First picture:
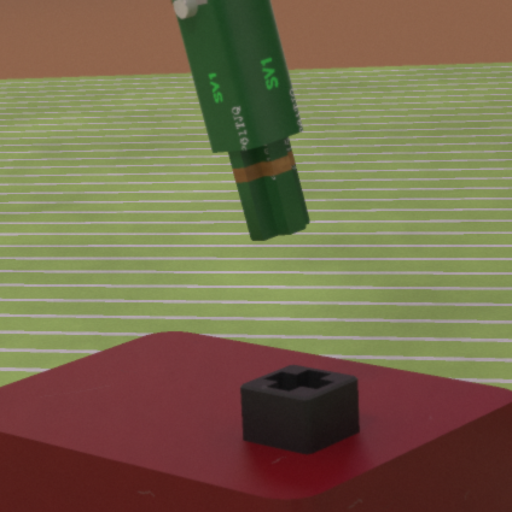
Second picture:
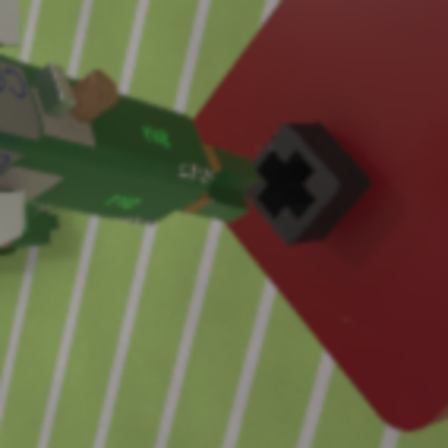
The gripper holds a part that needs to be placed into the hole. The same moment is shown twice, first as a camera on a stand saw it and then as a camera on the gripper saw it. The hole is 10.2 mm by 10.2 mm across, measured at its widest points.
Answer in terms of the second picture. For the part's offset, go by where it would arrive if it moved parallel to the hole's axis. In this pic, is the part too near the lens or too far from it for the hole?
Too near

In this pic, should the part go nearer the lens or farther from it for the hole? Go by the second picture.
Farther

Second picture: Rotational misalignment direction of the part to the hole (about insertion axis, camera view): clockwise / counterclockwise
clockwise

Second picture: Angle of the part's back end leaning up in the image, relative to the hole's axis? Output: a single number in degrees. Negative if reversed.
+10.8

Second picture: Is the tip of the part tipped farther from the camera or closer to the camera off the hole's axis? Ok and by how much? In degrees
5.2° farther

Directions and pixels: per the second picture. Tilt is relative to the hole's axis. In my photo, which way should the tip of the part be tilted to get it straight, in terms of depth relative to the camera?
Toward the camera
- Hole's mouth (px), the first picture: [298, 380]
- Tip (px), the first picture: [281, 232]
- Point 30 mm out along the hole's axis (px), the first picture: [290, 183]
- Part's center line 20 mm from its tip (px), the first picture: [247, 103]
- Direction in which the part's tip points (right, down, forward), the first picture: [0.27, 0.94, 0.20]
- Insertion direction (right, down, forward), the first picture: [0.08, 0.96, 0.28]
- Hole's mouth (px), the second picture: [285, 184]
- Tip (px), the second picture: [229, 186]
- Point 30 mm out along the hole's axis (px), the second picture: [148, 197]
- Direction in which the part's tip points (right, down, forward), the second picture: [0.63, 0.19, 0.75]
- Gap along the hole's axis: 21.5 mm
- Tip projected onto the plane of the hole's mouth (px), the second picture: [322, 178]
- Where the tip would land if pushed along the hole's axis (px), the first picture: [287, 369]

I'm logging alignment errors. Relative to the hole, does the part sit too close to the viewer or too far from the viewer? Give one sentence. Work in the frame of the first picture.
It sits too far from the viewer.

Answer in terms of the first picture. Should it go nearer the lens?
Yes

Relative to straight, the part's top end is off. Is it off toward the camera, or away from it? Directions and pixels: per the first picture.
away
